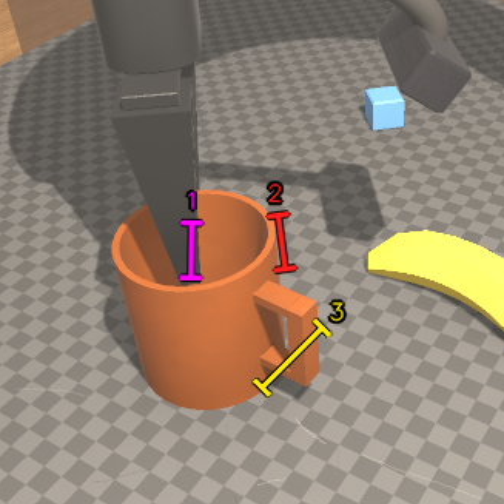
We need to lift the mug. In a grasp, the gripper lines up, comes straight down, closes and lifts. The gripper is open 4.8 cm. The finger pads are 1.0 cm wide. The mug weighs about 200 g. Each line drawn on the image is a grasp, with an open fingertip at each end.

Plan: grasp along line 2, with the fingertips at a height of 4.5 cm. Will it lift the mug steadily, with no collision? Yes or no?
No
